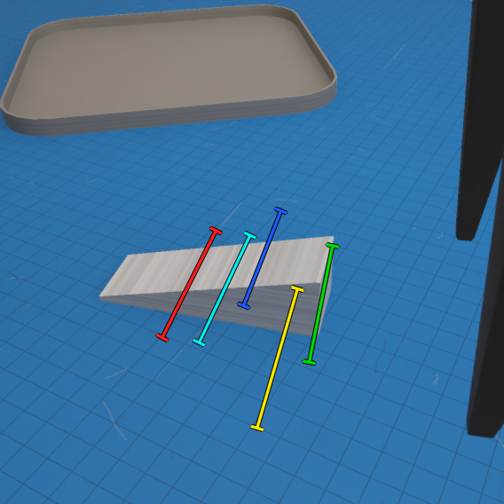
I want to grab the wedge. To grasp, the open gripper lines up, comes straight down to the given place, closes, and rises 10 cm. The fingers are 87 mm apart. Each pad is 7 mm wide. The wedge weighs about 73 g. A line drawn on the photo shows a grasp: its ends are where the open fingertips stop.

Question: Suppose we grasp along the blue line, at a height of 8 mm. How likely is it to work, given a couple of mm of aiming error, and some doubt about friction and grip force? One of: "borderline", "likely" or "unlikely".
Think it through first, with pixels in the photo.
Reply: Open fingertips: (243, 305) and (280, 210)
Way in: a finger hits the wedge at (244, 285).
Answer: unlikely
